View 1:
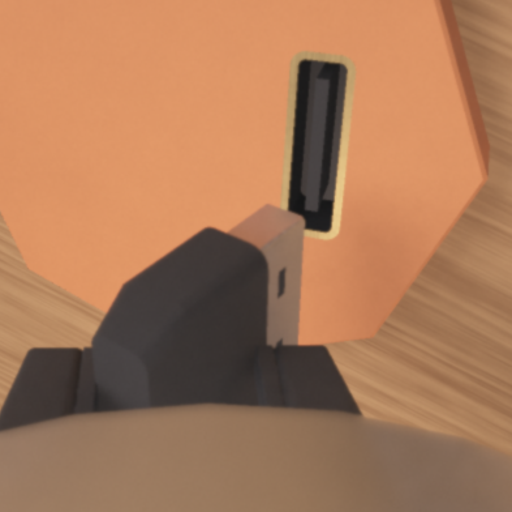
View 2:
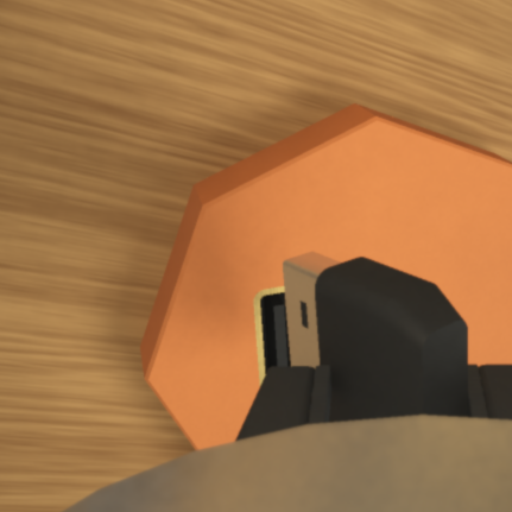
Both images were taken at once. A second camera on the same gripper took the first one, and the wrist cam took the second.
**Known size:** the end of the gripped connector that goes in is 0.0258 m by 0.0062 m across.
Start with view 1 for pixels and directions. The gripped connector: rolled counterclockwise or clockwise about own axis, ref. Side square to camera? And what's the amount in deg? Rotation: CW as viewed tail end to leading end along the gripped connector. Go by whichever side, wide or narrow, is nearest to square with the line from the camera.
35.8° counterclockwise

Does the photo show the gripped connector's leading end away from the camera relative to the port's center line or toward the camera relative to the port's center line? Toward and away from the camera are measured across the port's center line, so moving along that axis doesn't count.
Away

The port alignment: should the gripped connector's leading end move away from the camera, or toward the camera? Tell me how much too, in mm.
13.3 mm toward

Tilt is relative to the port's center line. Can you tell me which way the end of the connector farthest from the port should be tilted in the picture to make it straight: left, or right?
Right

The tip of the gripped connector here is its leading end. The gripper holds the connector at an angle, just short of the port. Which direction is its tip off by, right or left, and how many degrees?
Right, 19.3 degrees

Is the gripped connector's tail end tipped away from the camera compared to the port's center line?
Yes

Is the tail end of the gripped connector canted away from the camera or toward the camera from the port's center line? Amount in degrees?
9.6° away

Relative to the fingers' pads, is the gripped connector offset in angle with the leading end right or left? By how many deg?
41.3° right
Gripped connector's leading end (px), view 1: (282, 290)
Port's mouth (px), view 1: (315, 149)
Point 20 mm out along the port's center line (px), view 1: (284, 214)
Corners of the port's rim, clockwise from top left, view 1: (298, 57), (348, 63), (331, 233), (286, 226)
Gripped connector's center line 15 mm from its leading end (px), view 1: (213, 349)
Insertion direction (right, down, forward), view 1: [0.30, -0.44, 0.85]
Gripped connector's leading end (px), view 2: (304, 332)
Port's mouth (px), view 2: (283, 358)
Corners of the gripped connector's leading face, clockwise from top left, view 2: (281, 260), (314, 249), (325, 396), (294, 411)
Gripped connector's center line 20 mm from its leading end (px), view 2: (389, 377)
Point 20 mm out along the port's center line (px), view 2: (312, 419)
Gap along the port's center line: 16.2 mm
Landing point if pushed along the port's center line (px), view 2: (280, 289)
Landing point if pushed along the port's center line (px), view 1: (306, 232)

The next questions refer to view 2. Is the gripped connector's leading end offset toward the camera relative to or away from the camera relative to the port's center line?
Toward

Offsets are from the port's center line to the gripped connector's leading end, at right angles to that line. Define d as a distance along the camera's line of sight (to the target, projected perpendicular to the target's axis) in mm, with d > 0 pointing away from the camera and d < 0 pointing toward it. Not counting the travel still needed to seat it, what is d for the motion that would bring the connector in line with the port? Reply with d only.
12.8
